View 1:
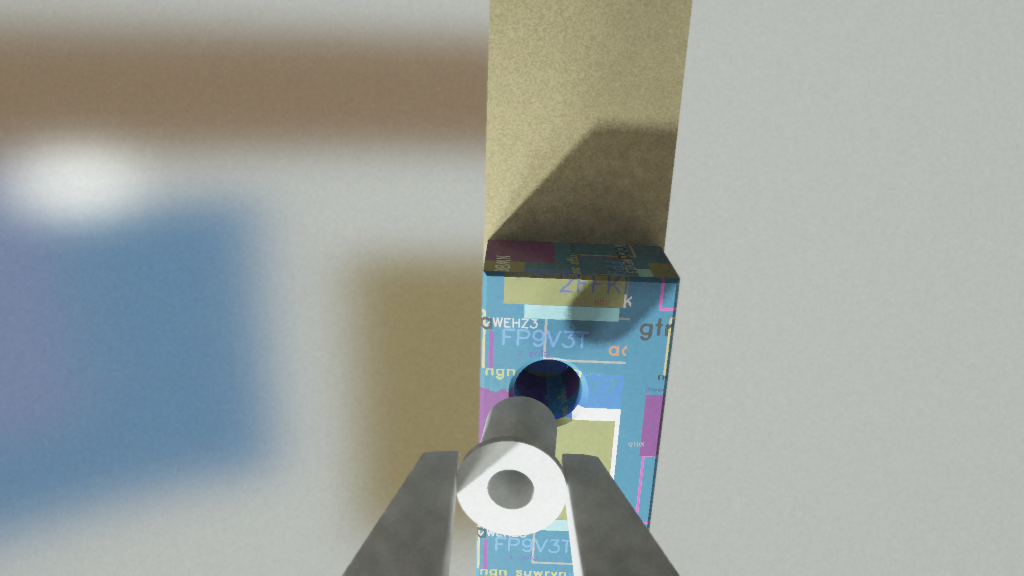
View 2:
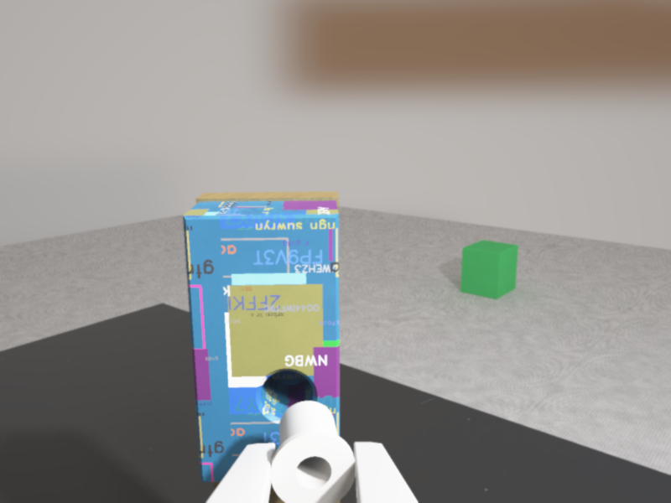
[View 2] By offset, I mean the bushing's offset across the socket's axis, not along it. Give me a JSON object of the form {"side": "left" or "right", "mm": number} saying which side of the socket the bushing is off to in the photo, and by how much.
{"side": "right", "mm": 6.8}

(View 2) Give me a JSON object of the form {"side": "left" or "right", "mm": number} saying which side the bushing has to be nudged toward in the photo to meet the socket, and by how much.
{"side": "left", "mm": 6.8}

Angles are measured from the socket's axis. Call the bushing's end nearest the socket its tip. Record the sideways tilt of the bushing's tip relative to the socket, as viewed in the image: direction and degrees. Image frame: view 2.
Left, 5°
